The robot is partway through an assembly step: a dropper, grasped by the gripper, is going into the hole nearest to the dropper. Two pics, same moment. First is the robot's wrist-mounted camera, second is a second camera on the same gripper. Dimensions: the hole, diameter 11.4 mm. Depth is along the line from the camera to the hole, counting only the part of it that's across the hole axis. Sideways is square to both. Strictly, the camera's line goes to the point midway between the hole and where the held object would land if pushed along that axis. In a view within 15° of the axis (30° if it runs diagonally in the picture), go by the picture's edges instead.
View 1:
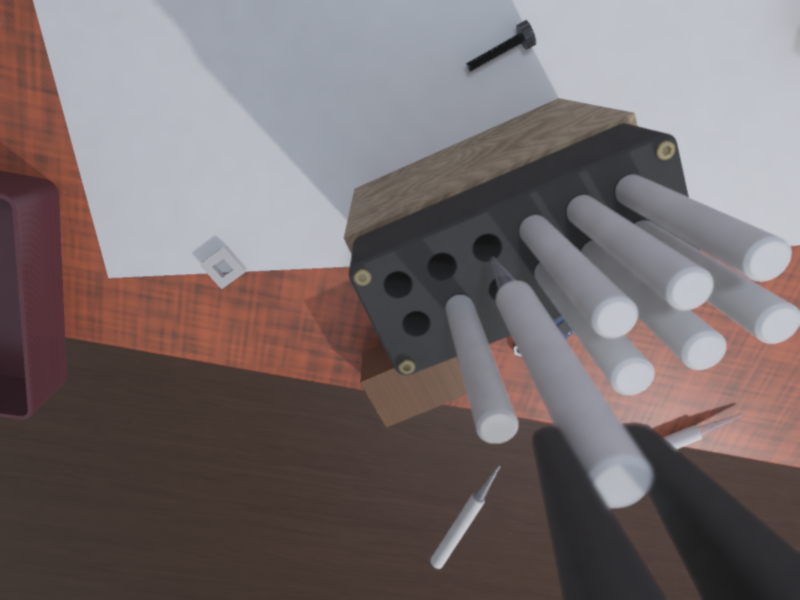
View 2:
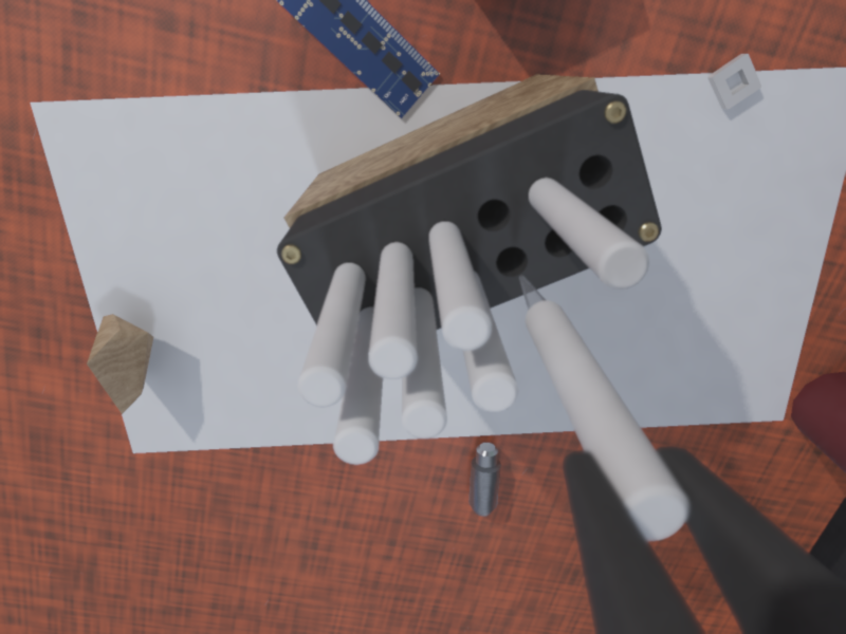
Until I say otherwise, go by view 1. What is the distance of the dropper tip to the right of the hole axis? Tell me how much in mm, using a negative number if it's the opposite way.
-0.3
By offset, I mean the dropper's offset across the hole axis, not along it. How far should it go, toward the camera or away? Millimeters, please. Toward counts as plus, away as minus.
-1.0 mm
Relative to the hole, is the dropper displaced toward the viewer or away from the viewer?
Toward the viewer
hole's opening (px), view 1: (487, 248)
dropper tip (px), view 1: (492, 258)
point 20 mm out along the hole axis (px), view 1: (497, 265)
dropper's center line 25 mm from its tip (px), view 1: (507, 285)
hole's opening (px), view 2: (511, 262)
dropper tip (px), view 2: (521, 277)
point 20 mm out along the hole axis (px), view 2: (522, 281)
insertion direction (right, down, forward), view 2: [-0.03, -0.40, 0.92]
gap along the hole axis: 14.5 mm
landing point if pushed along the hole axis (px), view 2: (514, 263)
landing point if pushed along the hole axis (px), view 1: (485, 246)
